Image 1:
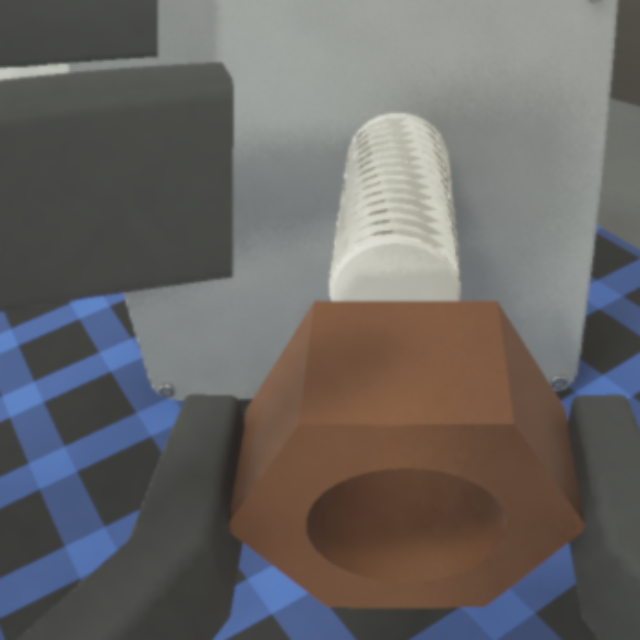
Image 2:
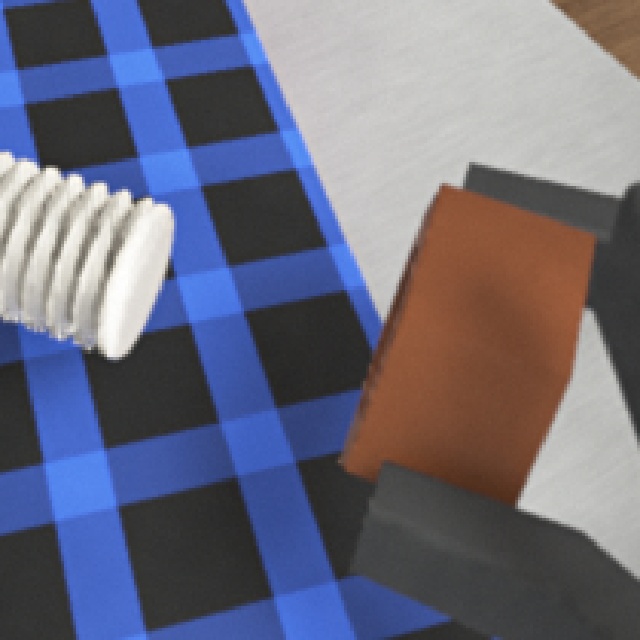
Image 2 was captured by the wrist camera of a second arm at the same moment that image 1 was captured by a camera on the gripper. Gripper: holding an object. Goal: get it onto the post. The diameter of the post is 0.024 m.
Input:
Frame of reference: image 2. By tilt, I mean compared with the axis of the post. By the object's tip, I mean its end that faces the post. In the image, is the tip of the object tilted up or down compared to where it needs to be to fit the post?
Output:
up
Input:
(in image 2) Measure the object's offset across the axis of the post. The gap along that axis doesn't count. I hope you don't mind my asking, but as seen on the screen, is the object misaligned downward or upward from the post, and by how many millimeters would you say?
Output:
Upward, 5 mm
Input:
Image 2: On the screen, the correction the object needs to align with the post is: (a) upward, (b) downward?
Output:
(b) downward
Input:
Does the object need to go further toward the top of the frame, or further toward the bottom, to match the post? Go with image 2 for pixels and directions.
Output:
Further toward the bottom
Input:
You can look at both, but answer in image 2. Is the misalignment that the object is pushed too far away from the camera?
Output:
No
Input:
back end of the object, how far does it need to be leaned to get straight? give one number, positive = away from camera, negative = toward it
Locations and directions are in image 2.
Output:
-3°
